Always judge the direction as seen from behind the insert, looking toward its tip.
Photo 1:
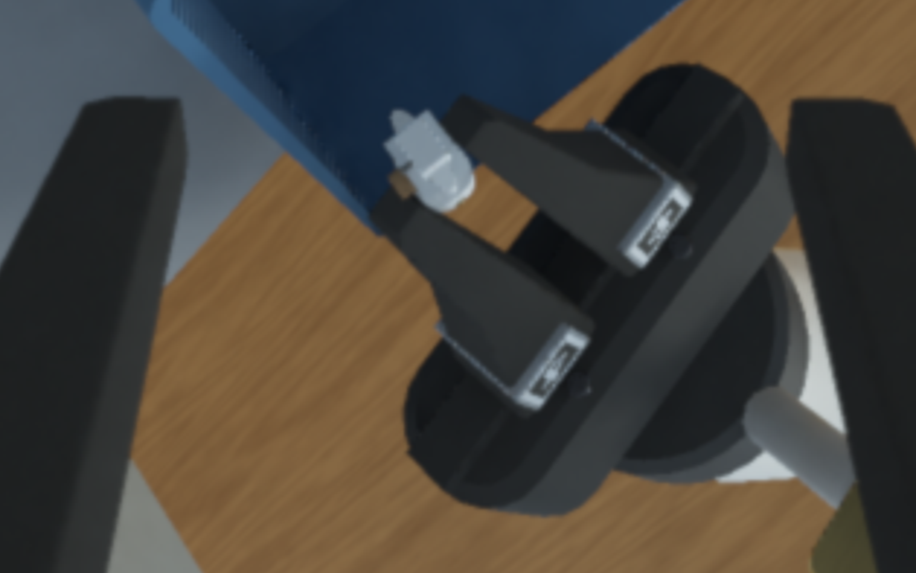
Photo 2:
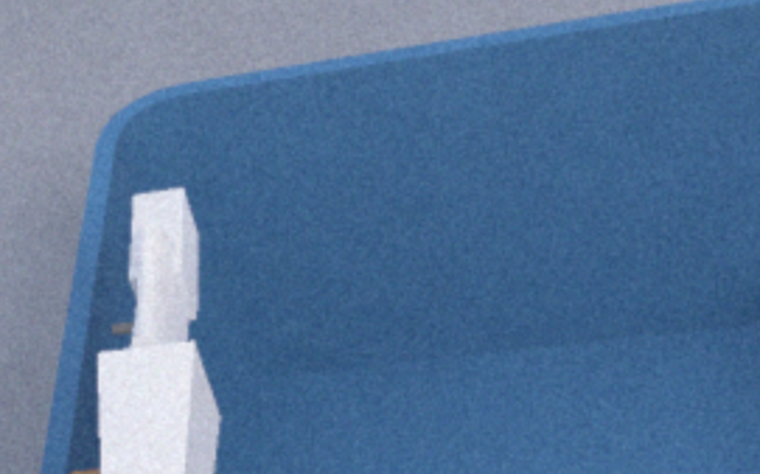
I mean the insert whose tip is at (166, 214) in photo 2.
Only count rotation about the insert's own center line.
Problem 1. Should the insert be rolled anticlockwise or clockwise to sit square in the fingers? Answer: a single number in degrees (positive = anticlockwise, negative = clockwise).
-14
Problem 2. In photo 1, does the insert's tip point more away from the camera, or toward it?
Toward
